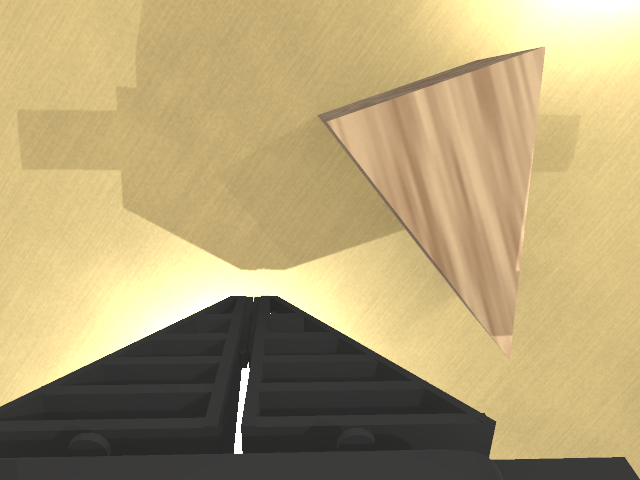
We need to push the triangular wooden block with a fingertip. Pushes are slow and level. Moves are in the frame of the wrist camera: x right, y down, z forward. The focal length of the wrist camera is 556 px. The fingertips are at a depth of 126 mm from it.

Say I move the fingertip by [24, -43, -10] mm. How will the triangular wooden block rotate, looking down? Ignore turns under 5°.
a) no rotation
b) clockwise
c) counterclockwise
b
